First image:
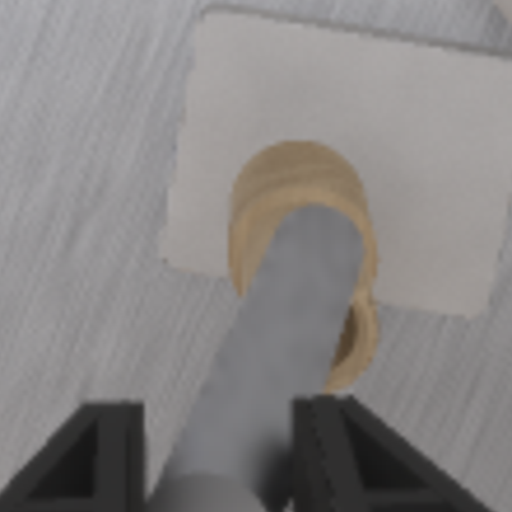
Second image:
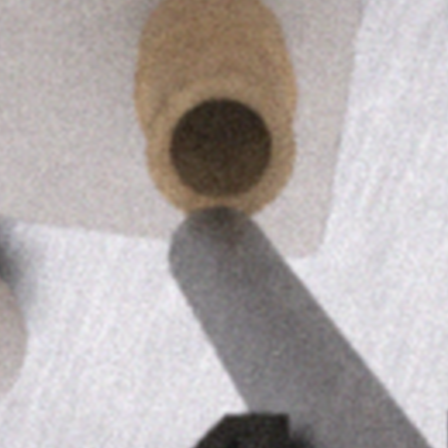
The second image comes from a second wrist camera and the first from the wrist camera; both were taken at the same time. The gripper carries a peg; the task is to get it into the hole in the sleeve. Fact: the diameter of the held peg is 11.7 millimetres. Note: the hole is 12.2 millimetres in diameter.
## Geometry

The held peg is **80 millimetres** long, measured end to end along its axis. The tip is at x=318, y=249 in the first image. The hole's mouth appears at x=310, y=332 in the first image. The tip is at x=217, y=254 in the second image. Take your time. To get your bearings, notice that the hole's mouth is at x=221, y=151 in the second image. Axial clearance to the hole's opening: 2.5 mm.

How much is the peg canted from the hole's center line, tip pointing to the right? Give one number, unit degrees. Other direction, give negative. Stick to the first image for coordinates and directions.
9
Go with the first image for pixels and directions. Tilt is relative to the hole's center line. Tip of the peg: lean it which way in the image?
Left
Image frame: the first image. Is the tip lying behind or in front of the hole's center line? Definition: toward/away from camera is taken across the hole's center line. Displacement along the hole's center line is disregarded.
in front
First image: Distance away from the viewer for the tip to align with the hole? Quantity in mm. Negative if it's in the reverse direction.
11.6
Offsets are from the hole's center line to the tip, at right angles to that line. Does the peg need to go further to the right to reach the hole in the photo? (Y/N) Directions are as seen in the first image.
N
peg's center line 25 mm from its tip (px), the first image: x=291, y=317
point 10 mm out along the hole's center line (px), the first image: x=313, y=360
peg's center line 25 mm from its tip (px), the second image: x=259, y=317
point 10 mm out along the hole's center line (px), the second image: x=223, y=172
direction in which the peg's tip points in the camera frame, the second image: [-0.24, -0.19, 0.95]
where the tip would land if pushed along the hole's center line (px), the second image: x=216, y=248
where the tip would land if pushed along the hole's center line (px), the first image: x=317, y=243
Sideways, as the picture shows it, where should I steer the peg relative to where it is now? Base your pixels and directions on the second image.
Further right
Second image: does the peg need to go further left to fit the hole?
no
